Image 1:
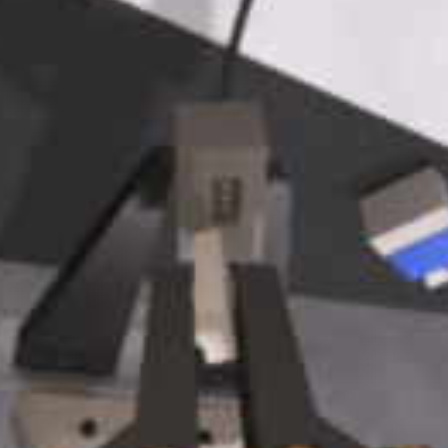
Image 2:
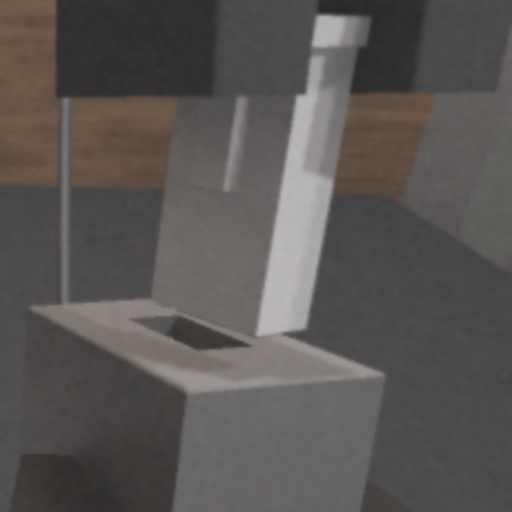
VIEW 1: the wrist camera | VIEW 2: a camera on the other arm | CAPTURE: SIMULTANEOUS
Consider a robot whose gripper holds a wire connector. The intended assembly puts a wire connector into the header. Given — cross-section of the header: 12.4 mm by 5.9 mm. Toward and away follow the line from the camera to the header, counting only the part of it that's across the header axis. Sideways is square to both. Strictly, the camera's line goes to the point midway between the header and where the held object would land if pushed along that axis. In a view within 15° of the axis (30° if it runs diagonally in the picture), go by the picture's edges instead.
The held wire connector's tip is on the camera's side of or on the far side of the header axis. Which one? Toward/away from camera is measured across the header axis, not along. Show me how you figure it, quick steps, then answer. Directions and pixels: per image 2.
Image 2: tip at [224, 316], header at [187, 331]
Image 1: tip at [211, 251], header at [226, 202]
Let g be the gap along the axis, d the offset away from image 2's camera, and s the offset to the right in image 2
s ≈ 2.9 mm
In image 2 it looks 1.5 mm out along the axis: 0.97 g + 0.24 d = 1.5
In image 1 it looks 10.1 mm out along the axis: 0.59 g - 0.61 d + 0.53 s = 10.1
Solving: g = 4.1 mm, d = -10.1 mm
So: camera's side
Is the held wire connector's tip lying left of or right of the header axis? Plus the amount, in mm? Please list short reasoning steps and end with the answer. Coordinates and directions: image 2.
Tip at [224, 316], header at [187, 331]
Gap along the axis ≈ 4.1 mm
Pushed straight in, it lands at [218, 362]
Its miss has a component of 34.0 px right
Scale that way ≈ 11.56 px/mm
Offset = 34.0 / 11.56 = 2.9 mm
So: right, 2.9 mm
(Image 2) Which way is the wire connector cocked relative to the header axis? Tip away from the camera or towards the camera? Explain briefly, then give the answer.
Tip at [224, 316]
10 mm back along its center line: [242, 199]
If it were straight, that would be at [239, 198]
The difference has a component of 0.5 px towards the camera
At about 1.5 px/mm, that's 0.5 / 1.5 = 0.3 mm
Its tail end leans asin(0.3 / 10) = 2° that way, so its tip points away from the camera
So: away
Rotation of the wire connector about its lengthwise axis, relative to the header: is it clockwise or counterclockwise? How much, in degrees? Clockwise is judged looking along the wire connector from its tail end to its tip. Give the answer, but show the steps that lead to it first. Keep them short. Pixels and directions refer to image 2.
Across its tip, its midline runs from [173, 300] to [280, 335]
Matched to the header, that would run from [184, 299] to [268, 337]
So it's rolled about 11° counterclockwise
So: counterclockwise, 11 deg
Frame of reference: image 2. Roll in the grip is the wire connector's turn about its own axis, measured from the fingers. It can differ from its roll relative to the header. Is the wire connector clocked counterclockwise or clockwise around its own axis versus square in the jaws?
counterclockwise
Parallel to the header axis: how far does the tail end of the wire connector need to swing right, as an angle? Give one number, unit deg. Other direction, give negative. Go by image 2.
-1
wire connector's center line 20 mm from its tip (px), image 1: [215, 321]
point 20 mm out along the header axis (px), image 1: [233, 264]
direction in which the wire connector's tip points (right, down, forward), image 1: [-0.03, -0.56, 0.83]
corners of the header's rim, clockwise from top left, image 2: [127, 318], [178, 315], [254, 346], [197, 350]
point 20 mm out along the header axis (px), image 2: [213, 117]
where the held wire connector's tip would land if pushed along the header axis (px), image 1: [210, 239]
